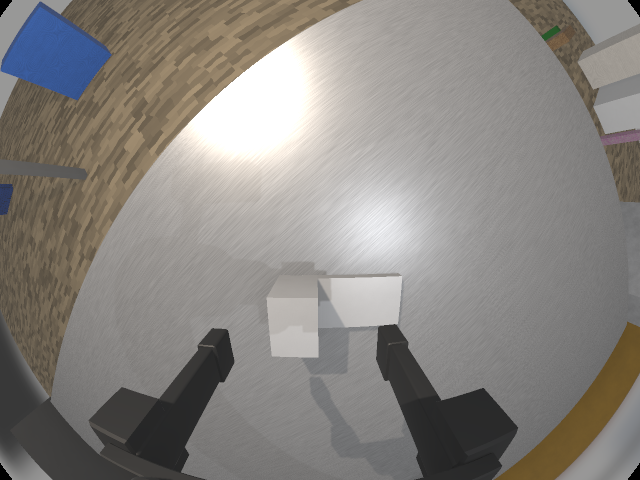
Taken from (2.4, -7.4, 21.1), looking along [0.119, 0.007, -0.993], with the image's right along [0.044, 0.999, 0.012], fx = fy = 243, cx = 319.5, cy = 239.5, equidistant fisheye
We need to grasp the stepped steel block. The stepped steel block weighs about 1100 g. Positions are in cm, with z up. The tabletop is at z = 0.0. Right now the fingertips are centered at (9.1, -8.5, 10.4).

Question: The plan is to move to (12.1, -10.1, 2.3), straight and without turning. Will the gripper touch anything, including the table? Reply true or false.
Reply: false

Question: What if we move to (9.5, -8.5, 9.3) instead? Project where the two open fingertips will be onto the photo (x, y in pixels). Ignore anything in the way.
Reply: (238, 342) and (372, 339)

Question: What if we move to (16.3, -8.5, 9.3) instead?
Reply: (257, 420) and (366, 418)

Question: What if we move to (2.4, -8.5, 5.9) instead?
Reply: (241, 216) and (360, 211)

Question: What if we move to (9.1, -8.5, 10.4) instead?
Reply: (231, 346) and (376, 343)
